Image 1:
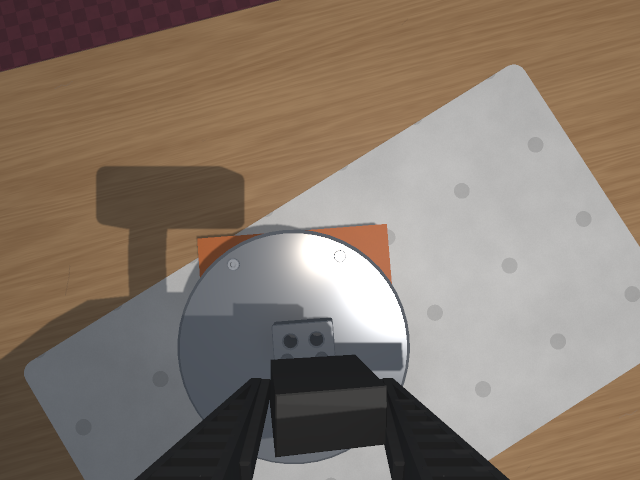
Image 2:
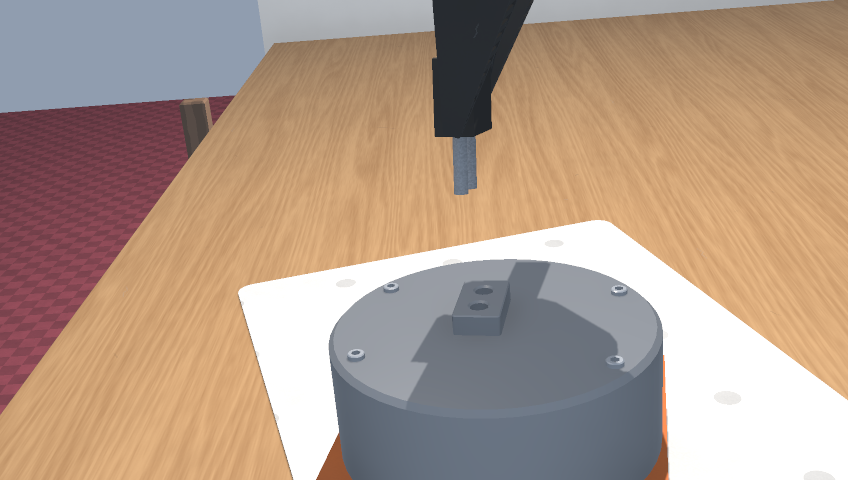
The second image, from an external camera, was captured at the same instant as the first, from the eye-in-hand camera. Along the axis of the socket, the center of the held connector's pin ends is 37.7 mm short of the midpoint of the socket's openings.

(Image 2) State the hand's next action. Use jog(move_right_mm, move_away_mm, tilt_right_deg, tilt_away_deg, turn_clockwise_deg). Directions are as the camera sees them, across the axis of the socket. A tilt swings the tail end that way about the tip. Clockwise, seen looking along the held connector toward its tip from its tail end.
jog(2.9, -3.2, -2, -11, -4)
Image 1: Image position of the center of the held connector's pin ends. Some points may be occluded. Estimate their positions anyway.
[304, 359]
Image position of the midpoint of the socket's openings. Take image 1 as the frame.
[303, 340]
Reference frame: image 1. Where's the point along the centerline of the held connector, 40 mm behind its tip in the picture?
[329, 412]
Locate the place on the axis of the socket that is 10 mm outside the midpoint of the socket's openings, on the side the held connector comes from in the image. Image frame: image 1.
[302, 347]
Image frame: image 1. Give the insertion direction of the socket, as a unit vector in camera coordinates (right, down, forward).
[0.00, 0.03, 1.00]
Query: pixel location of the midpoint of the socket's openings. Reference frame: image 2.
[481, 297]
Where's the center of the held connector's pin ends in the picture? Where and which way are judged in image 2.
[465, 191]
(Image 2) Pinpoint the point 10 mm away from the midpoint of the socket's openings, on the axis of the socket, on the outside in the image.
[479, 270]
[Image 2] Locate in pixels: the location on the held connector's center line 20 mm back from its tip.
[464, 130]
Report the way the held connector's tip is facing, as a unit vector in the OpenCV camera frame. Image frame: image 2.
[0.04, 0.98, 0.20]
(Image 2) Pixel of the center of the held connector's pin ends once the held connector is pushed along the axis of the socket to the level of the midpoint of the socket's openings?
[472, 293]
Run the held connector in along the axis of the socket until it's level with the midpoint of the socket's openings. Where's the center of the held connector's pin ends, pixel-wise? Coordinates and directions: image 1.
[308, 332]
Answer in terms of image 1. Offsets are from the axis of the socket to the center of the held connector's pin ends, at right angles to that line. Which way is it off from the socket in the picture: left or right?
Right
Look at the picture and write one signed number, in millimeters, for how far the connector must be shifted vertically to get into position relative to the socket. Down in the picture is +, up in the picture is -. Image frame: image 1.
+4 mm
